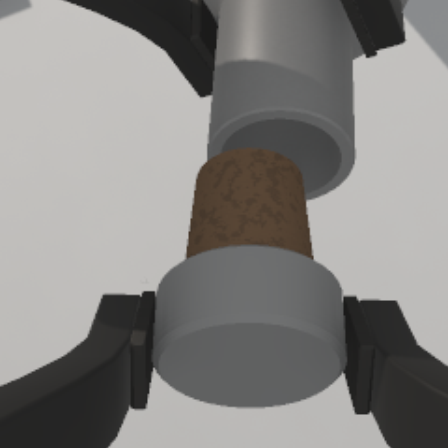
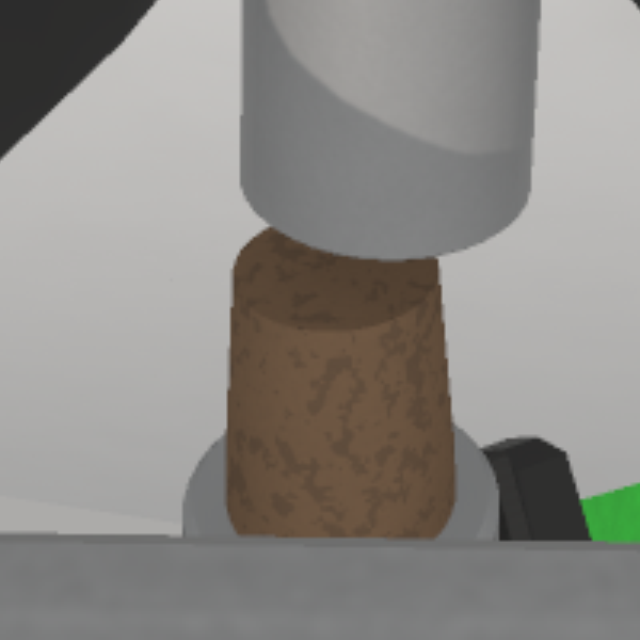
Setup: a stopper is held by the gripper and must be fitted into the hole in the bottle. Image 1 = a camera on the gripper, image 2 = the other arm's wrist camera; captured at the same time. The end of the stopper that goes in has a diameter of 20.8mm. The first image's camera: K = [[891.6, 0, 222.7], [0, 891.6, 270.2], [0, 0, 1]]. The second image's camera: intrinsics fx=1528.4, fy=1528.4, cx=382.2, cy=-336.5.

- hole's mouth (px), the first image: (280, 160)
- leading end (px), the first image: (249, 183)
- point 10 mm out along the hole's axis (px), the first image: (279, 205)
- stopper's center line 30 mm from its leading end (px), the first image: (249, 335)
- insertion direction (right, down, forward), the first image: [0.06, -0.84, 0.54]
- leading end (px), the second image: (335, 267)
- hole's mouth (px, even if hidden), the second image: (385, 178)
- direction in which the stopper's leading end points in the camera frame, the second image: [-0.02, -0.98, -0.20]
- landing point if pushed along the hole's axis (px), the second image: (337, 198)
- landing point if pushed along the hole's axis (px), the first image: (251, 153)
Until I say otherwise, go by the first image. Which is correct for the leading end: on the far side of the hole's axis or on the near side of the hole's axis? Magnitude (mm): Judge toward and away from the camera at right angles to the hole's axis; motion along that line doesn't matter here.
near side, 1.5 mm
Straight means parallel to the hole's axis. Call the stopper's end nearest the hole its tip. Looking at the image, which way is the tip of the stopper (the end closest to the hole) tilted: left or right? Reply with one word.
left
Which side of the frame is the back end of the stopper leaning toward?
Right
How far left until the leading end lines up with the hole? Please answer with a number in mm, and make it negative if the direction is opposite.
-5.3
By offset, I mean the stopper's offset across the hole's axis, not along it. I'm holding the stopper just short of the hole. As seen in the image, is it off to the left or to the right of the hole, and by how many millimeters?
To the left, 5.3 mm
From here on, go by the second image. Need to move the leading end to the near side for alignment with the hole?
no
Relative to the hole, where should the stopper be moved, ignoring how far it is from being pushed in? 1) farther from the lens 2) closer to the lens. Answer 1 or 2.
1
